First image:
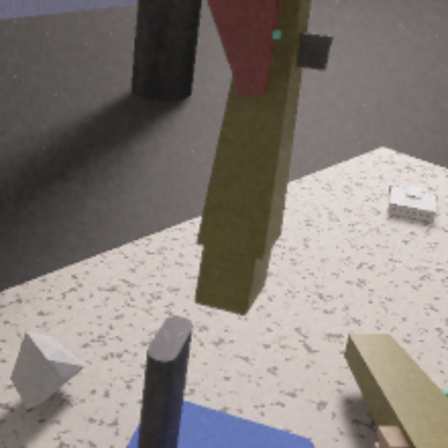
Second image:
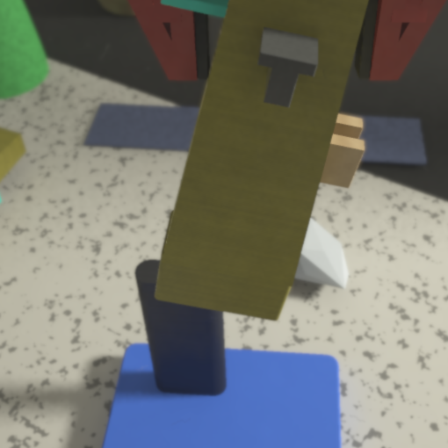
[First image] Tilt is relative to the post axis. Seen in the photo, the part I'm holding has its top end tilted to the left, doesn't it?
No
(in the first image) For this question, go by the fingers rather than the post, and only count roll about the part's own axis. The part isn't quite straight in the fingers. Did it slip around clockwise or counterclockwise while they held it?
It slipped around clockwise, 5 degrees.
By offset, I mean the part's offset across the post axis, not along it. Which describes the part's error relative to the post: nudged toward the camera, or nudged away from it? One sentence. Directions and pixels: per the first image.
It's nudged away from the camera.
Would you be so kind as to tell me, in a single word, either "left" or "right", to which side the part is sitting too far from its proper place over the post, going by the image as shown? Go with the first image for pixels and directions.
right
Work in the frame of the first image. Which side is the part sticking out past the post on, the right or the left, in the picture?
right
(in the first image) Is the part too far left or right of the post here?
right
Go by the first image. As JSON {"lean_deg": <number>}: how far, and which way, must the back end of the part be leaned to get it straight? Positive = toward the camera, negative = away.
{"lean_deg": 11}
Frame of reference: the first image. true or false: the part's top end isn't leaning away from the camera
false
